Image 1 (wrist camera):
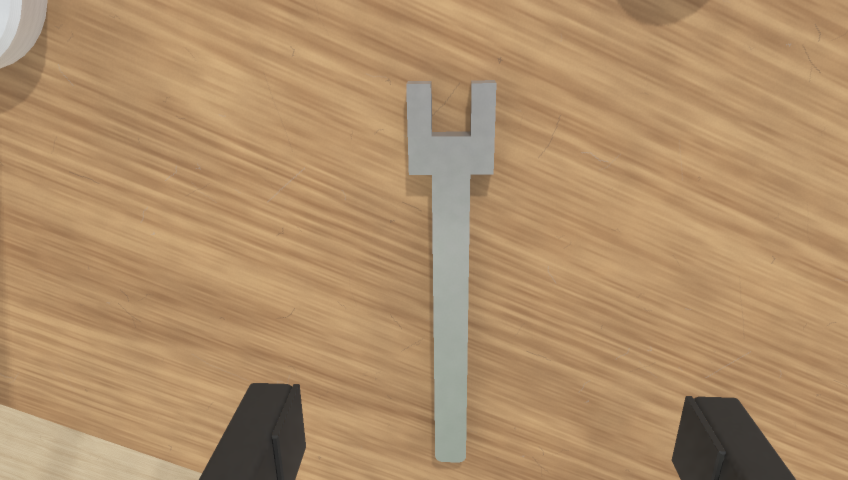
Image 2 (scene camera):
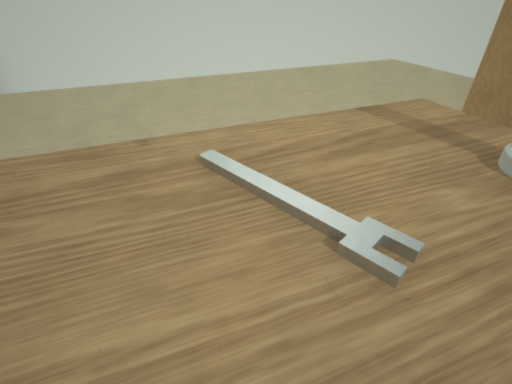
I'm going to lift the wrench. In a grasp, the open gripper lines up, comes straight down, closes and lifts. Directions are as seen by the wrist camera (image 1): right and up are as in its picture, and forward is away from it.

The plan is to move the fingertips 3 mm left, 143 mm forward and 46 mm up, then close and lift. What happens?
The fingers miss it, and close on air.

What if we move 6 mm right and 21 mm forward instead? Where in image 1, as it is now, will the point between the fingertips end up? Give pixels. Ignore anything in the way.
(502, 398)

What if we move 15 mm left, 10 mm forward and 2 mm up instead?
(426, 400)
